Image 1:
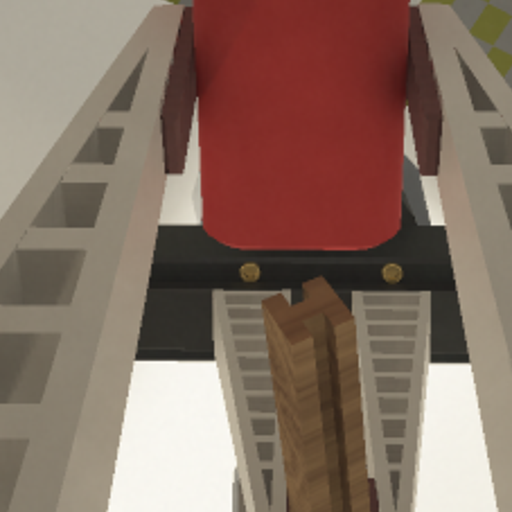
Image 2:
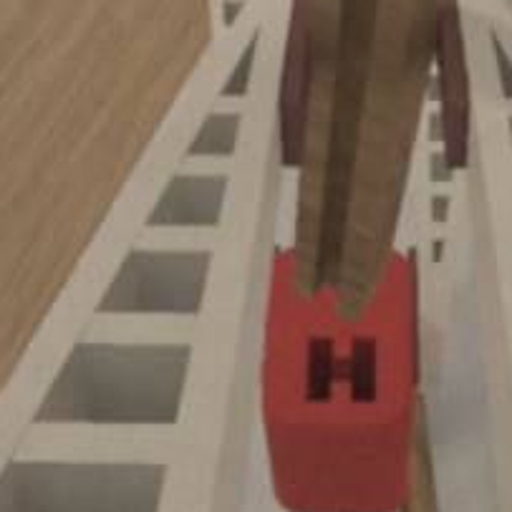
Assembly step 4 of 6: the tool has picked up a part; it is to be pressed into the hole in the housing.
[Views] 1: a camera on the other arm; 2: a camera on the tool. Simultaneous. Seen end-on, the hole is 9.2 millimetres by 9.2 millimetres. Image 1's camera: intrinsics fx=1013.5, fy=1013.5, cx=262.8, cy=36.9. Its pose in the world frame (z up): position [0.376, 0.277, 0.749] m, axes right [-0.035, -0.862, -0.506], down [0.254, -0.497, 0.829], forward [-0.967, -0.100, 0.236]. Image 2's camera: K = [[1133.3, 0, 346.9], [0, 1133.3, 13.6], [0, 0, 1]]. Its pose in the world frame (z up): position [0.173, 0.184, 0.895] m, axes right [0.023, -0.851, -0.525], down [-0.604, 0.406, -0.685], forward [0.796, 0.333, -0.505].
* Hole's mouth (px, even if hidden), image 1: (305, 154)
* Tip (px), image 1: (307, 309)
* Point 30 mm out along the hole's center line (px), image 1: (305, 360)
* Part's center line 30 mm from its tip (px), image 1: (324, 468)
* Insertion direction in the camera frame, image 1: [-0.02, -0.92, -0.38]
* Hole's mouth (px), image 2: (341, 368)
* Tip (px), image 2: (340, 278)
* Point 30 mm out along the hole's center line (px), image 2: (336, 241)
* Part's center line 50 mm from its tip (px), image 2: (376, 27)
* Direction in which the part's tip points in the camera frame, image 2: [-0.07, 0.62, 0.78]
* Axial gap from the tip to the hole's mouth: 21.7 mm
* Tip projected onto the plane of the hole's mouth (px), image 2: (343, 366)
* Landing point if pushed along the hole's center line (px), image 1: (307, 156)
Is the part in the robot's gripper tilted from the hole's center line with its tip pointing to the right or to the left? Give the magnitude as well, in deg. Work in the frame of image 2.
Left, 4 degrees
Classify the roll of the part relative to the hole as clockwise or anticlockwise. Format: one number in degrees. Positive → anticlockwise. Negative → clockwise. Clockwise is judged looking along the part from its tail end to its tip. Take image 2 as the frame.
-27
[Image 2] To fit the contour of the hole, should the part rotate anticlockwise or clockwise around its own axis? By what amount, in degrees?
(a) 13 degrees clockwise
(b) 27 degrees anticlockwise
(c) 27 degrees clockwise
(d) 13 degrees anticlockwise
b
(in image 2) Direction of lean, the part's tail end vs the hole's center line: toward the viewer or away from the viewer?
Toward
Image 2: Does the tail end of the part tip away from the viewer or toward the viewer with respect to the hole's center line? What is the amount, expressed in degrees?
Toward, 7 degrees
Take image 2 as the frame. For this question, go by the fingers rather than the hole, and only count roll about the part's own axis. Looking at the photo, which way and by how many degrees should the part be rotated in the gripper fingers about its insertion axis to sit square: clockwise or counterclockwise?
counterclockwise, 27°
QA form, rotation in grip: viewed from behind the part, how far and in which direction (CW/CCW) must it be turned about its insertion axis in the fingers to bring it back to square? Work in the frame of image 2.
27° CCW
